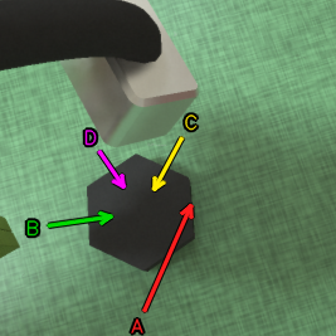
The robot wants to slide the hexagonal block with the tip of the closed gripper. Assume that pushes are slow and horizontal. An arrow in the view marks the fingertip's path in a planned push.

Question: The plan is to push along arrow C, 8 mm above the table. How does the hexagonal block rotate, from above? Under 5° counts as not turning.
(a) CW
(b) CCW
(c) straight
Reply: c
